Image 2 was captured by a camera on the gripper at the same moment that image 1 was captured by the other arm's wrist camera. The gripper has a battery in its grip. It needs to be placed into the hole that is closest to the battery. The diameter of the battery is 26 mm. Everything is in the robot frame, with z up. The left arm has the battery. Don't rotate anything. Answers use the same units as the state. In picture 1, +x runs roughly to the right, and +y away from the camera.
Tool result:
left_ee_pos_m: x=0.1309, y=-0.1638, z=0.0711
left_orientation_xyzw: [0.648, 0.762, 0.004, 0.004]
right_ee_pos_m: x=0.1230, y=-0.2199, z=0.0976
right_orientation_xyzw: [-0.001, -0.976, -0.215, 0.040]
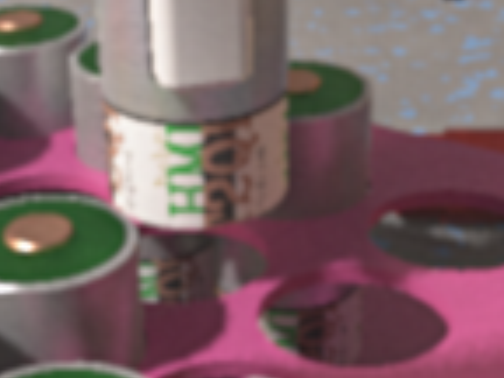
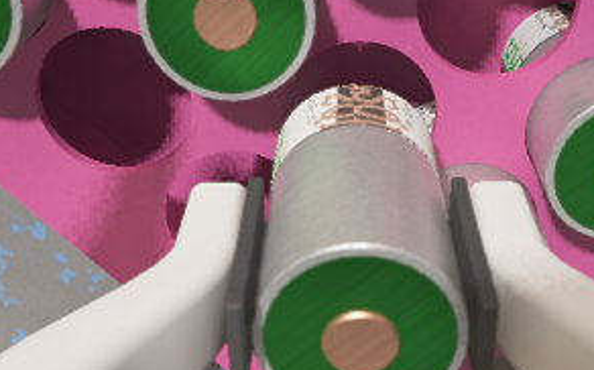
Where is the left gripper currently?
x=0.1309, y=-0.1638, z=0.0711
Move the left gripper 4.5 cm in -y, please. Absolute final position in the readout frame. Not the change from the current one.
x=0.1309, y=-0.2088, z=0.0711
